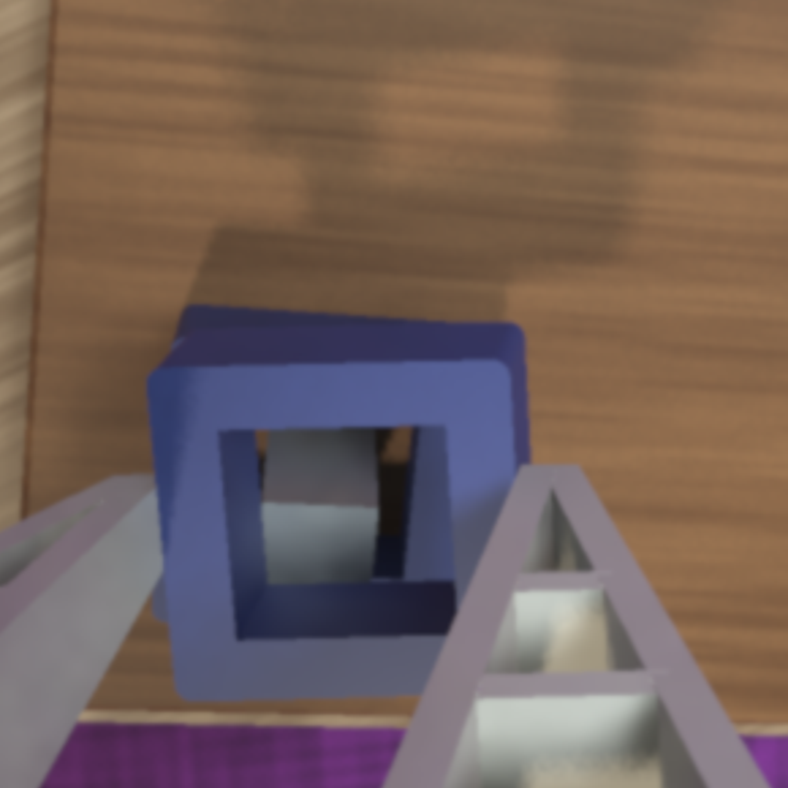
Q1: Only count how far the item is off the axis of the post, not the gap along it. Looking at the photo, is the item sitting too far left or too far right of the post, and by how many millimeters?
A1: Too far right, 3.8 mm
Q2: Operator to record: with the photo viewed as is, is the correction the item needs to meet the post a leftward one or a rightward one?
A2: Leftward
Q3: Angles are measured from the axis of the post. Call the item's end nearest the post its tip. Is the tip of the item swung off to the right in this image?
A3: Yes.
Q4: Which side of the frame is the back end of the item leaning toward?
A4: Left
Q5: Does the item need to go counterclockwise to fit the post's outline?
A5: No
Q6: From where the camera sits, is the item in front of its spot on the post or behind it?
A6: in front
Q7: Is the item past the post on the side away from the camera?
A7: No
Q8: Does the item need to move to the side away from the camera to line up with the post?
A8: Yes
